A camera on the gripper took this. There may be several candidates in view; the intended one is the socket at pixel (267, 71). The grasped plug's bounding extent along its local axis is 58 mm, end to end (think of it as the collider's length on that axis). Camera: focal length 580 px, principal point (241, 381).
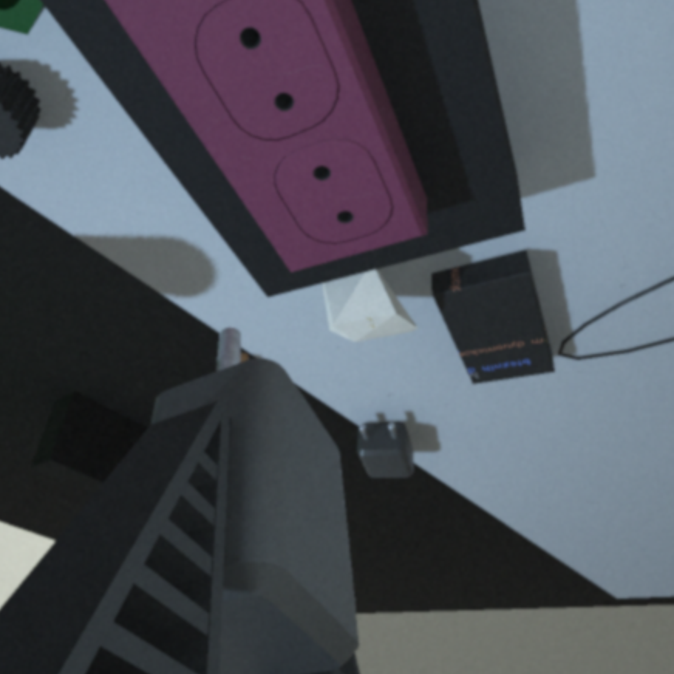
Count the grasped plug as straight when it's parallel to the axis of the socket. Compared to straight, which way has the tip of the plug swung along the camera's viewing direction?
Away from the camera

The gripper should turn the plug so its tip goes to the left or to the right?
So the tip goes to the right.

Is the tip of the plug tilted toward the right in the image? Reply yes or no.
no

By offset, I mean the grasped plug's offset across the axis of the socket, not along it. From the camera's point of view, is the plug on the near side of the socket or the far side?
The far side.

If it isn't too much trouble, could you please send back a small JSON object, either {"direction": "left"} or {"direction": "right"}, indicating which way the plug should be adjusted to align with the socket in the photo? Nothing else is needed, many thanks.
{"direction": "left"}

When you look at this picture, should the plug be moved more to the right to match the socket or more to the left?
left

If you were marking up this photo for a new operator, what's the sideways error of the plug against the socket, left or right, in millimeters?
Right, 10 mm
